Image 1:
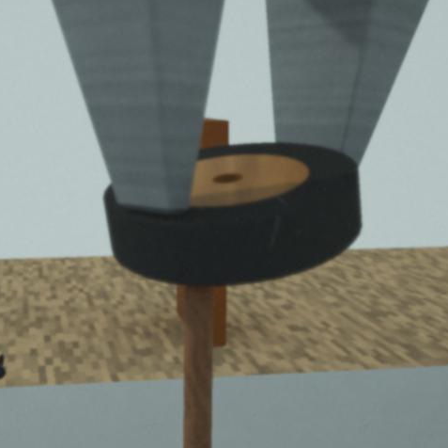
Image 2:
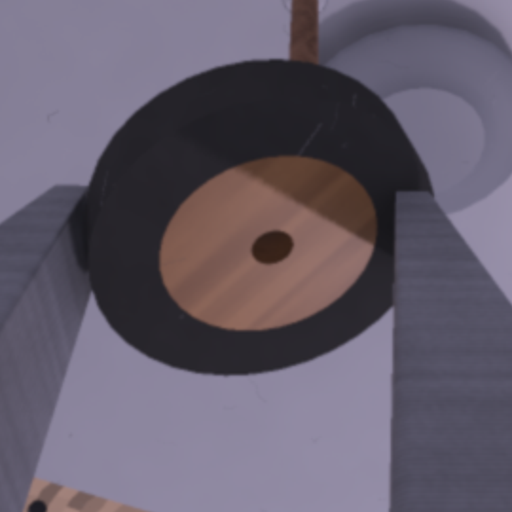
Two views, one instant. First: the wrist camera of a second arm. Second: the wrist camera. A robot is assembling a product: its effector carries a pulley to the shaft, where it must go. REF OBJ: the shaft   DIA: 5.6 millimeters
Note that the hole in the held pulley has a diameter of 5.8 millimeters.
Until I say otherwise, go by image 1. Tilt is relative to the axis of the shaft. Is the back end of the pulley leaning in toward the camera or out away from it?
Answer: toward
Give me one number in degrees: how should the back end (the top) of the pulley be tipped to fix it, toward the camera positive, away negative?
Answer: -12°
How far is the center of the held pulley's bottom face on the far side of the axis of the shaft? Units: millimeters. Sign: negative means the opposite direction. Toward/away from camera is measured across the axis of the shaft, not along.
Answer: 2.4
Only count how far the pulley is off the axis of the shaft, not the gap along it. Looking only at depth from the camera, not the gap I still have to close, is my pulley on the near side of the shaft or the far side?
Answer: It's on the far side.
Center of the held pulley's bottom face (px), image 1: (234, 233)
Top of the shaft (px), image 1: (198, 285)
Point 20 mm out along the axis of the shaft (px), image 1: (199, 182)
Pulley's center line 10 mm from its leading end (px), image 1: (228, 184)
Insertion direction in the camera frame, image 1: [0.00, 0.99, 0.12]
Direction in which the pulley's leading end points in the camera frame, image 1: [0.15, 0.94, 0.30]
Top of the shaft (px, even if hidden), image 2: (301, 175)
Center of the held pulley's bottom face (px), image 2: (257, 199)
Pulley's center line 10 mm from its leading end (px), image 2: (270, 241)
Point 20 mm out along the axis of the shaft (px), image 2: (299, 263)
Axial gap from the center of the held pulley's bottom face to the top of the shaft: 9.8 mm
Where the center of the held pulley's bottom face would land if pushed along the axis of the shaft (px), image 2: (260, 159)
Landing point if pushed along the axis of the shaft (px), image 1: (233, 283)
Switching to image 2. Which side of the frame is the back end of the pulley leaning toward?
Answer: Right
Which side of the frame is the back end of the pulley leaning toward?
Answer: Right
